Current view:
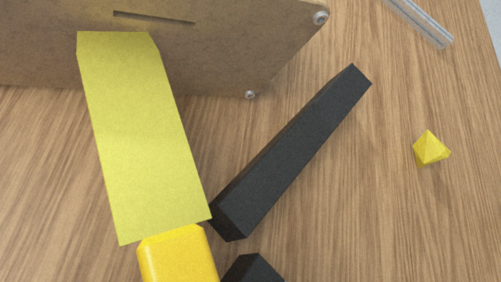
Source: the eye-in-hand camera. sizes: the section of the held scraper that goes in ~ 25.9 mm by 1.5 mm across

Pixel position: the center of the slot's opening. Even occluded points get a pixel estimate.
(156, 19)
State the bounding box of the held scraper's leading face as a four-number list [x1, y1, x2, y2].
[78, 31, 147, 33]
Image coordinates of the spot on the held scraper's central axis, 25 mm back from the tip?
(132, 98)
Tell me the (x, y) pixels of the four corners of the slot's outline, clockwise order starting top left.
(113, 10), (196, 22), (193, 28), (112, 16)
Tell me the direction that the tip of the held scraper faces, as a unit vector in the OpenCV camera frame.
[-0.31, -0.91, 0.29]
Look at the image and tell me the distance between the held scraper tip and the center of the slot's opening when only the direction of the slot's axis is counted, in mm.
2
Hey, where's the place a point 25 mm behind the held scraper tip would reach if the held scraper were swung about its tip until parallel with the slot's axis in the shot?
(117, 99)
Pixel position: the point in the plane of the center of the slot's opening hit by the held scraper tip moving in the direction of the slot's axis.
(114, 27)
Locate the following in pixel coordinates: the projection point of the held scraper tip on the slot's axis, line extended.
(156, 24)
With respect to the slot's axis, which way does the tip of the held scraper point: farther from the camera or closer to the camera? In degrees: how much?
1° closer
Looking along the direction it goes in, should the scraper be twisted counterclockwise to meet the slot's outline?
Yes.
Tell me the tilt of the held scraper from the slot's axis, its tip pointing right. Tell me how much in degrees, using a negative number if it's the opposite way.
-10
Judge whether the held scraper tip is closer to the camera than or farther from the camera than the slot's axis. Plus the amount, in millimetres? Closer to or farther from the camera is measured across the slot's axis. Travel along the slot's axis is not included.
3 mm farther
